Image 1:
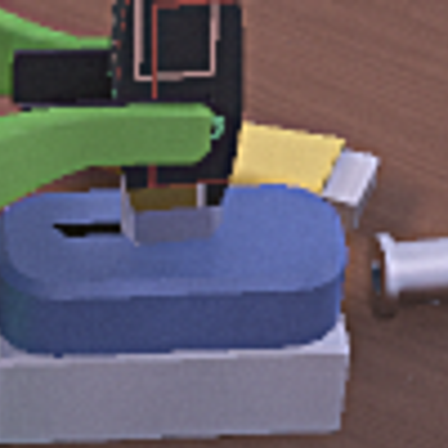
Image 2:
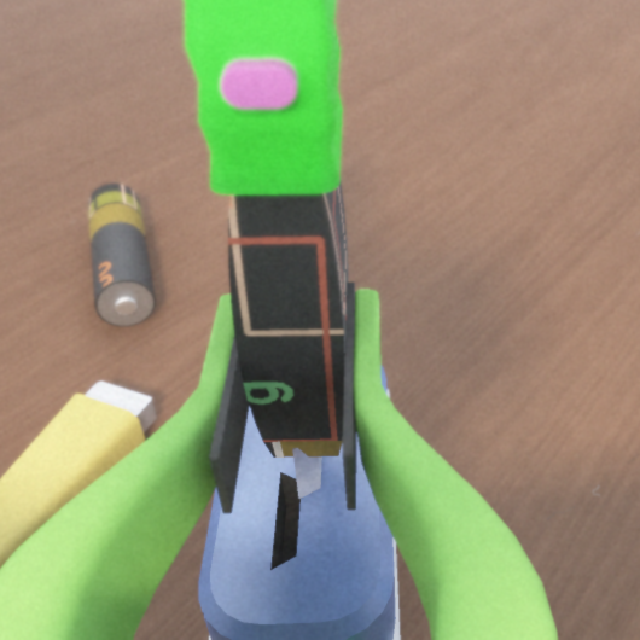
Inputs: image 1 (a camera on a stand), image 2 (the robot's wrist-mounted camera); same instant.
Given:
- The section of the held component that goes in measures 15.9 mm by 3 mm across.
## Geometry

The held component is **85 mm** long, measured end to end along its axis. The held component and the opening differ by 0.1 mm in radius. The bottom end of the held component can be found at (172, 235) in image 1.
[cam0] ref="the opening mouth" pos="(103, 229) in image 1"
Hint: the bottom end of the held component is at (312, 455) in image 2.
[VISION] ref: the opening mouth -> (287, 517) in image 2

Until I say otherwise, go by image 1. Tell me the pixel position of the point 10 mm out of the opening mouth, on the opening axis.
(107, 176)
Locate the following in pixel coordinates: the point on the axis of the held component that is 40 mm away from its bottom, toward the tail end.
(178, 19)
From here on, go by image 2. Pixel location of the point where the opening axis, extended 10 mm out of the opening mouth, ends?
(279, 471)
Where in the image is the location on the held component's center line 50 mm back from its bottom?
(283, 169)
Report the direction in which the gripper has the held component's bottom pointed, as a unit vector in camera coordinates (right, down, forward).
[0.01, 0.76, 0.65]
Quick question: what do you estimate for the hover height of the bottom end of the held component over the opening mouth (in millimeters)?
0.5 mm
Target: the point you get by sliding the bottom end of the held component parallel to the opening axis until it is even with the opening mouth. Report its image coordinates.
(312, 458)
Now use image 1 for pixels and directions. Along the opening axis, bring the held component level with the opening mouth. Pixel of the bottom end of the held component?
(172, 238)
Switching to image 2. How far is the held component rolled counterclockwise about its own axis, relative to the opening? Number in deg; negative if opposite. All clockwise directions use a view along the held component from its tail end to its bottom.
0
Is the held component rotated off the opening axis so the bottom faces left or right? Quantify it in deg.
Left, 1°
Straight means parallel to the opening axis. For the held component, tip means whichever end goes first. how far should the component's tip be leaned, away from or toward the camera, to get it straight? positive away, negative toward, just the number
-3°
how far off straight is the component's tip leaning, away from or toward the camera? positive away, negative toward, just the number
+3°
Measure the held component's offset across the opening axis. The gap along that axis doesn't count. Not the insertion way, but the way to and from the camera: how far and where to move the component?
9.9 mm closer to the camera
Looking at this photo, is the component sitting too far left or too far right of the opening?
It's sitting too far right.
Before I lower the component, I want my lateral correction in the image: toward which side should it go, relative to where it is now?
The left.
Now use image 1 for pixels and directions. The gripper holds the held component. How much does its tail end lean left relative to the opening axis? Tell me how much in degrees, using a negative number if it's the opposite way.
3
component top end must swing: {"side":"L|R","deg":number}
{"side":"R","deg":3}
